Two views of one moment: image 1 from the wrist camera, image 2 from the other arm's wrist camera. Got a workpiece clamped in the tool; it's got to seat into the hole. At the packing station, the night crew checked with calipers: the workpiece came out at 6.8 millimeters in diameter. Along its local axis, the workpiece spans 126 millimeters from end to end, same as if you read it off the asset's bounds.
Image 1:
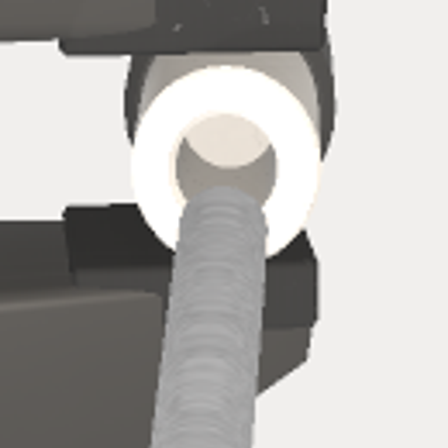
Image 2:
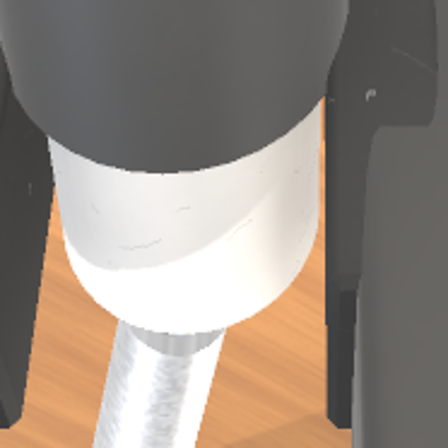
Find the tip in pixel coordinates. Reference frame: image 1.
[223, 229]

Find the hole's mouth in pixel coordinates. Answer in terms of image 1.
[226, 171]

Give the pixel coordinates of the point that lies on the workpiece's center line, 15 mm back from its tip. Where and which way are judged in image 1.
[212, 338]

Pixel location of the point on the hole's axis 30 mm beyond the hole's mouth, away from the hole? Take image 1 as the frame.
[219, 307]

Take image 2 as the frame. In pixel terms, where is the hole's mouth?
[192, 211]

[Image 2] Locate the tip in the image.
[177, 302]

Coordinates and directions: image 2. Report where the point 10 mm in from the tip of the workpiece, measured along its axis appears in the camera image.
[156, 389]

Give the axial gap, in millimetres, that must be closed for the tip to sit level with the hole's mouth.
9.6 mm

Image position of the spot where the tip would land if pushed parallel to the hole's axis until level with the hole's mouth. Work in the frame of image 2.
[168, 212]

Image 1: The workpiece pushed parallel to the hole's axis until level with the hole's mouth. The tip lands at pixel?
[225, 189]

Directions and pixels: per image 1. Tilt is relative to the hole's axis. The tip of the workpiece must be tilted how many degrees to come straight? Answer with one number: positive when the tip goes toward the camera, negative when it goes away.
-11°

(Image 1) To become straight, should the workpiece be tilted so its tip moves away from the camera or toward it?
It should be tilted so its tip moves away from the camera.

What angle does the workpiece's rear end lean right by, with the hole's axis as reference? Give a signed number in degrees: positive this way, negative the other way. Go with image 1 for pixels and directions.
-1

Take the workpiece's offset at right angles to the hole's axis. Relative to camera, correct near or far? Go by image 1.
Near

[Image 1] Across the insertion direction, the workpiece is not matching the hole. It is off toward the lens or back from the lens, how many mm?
Back from the lens, 1.4 mm.

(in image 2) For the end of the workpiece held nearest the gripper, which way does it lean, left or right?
left

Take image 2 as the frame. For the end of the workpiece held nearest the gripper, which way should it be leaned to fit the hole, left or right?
right

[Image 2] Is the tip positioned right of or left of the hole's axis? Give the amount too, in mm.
1.4 mm left

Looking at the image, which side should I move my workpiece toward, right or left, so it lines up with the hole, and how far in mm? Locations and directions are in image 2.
Right, 1.4 mm
